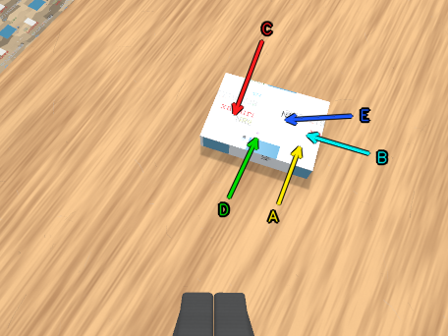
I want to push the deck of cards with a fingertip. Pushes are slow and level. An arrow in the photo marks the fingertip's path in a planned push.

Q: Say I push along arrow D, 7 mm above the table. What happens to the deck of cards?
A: It slides along with almost no turn.
